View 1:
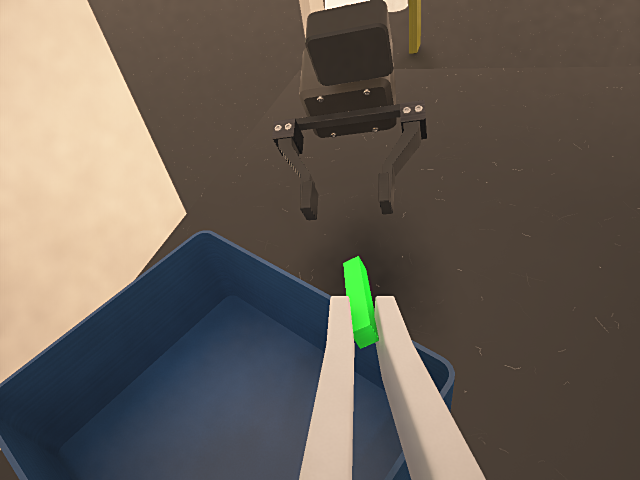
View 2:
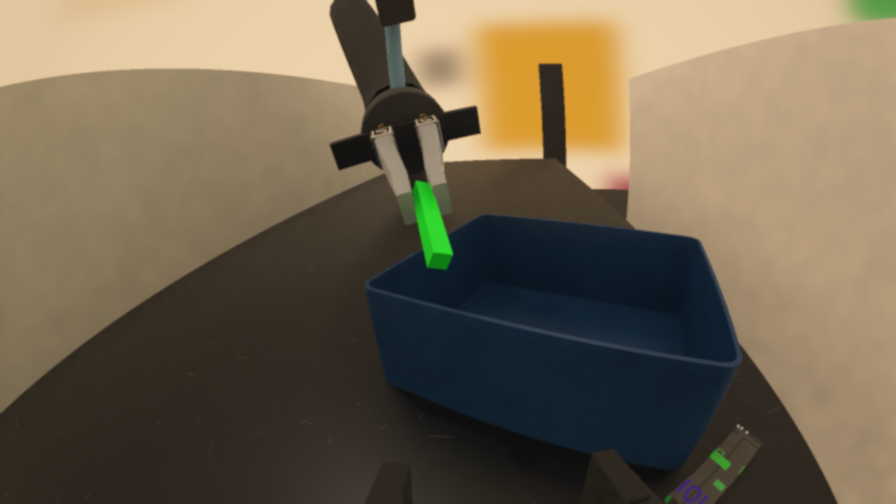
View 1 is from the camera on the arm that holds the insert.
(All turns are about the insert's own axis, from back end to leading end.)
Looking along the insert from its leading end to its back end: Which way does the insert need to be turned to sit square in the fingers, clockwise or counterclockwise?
Counterclockwise
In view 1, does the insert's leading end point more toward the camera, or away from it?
Away
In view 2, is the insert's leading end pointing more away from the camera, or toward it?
Toward
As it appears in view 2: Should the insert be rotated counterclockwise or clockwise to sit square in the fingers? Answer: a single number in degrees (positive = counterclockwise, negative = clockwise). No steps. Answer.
29
